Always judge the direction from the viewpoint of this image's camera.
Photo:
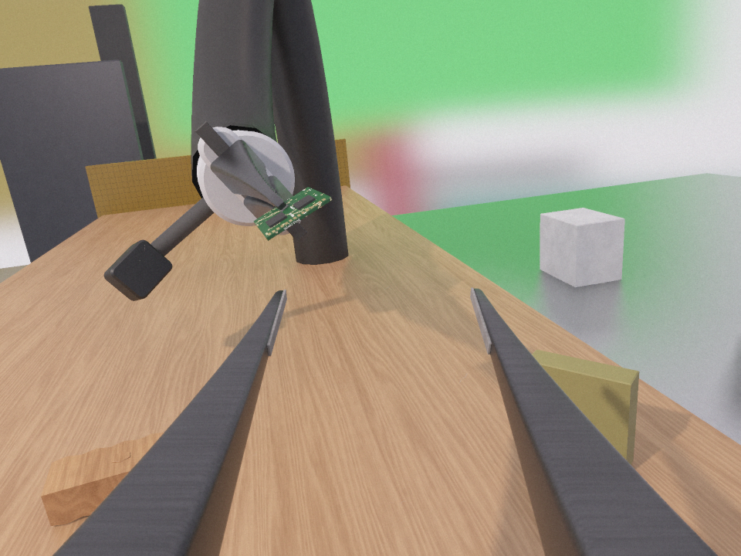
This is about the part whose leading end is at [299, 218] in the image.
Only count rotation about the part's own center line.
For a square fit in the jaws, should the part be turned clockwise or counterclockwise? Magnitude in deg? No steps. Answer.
10° counterclockwise

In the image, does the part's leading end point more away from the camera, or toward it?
Toward
